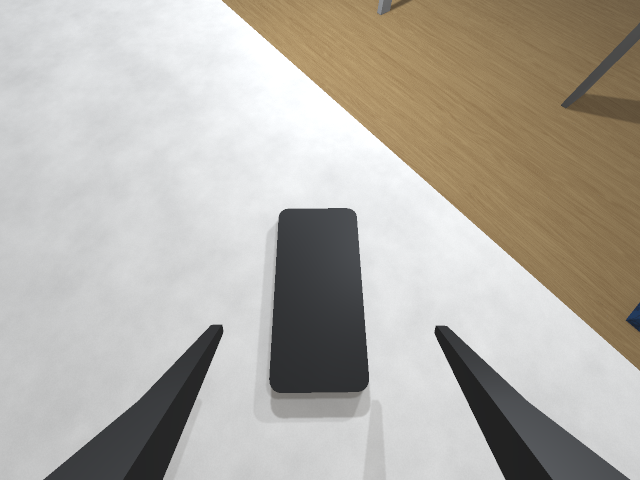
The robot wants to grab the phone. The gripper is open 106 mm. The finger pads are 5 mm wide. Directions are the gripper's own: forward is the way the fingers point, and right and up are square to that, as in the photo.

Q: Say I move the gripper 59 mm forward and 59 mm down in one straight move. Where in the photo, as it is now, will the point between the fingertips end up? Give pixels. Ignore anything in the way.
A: [325, 338]

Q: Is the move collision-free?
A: No
